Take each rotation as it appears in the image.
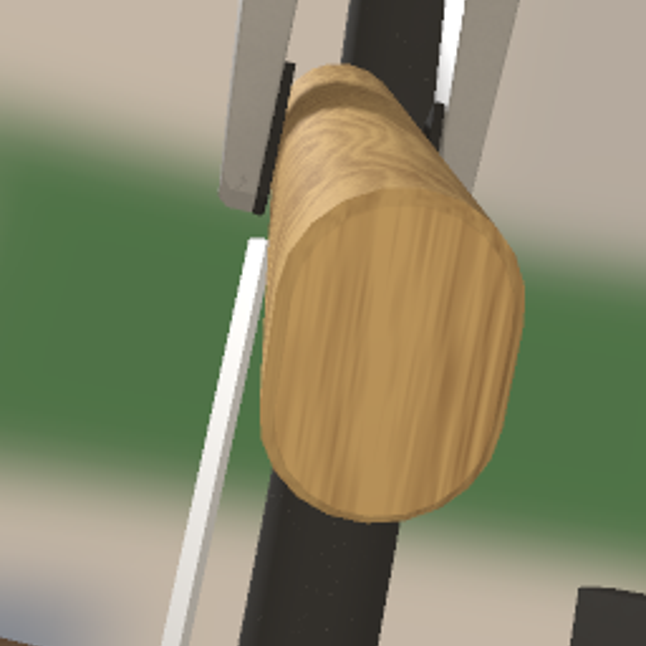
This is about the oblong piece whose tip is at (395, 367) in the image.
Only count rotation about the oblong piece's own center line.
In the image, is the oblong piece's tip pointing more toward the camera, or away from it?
Toward
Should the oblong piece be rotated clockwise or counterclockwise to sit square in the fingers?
Clockwise
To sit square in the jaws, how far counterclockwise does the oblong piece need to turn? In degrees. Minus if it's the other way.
-5
